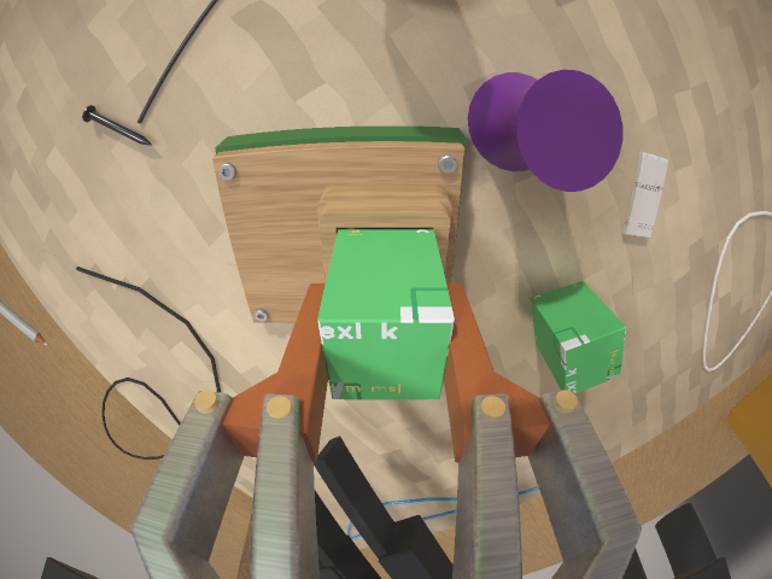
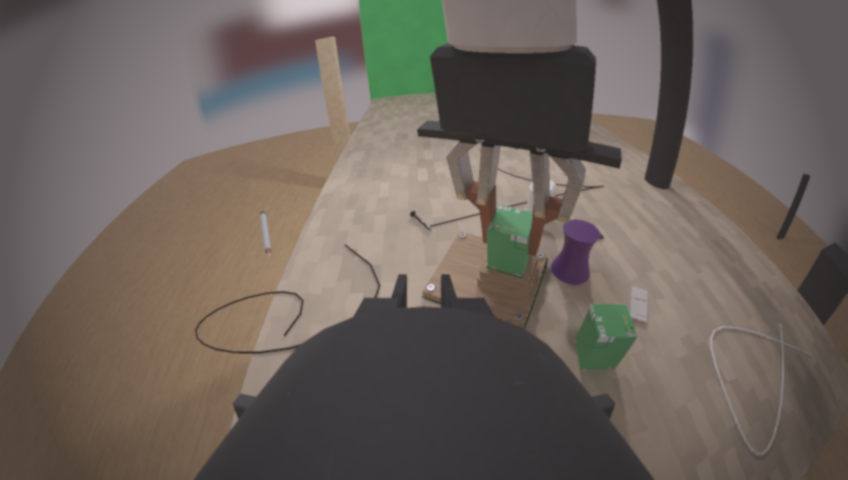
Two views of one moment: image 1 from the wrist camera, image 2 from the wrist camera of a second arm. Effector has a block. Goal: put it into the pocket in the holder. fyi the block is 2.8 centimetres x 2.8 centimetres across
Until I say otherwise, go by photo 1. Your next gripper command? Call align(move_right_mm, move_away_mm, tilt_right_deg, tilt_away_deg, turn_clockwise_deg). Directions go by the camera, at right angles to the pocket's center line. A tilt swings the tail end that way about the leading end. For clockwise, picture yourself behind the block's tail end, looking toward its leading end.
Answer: align(-0.3, 0.0, 0, 0, 0)

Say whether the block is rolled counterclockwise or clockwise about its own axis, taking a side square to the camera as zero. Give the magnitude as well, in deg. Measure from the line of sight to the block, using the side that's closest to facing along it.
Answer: 0°
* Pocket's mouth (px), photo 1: [384, 267]
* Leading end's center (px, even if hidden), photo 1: [386, 268]
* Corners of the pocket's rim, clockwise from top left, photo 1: [335, 227], [433, 227], [427, 303], [342, 303]
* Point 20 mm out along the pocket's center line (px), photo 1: [385, 309]
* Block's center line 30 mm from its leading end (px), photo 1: [386, 336]
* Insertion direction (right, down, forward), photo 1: [-0.01, -0.61, 0.80]
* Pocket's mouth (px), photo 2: [509, 259]
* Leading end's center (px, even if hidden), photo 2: [510, 259]
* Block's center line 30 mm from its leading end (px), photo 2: [512, 231]
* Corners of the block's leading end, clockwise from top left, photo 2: [499, 243], [531, 251], [521, 276], [488, 267]
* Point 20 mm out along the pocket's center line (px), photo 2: [511, 241]
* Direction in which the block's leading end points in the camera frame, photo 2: [0.15, 0.71, 0.69]
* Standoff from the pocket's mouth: 0 mm
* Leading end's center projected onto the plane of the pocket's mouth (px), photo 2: [510, 259]
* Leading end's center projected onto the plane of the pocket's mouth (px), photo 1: [385, 267]
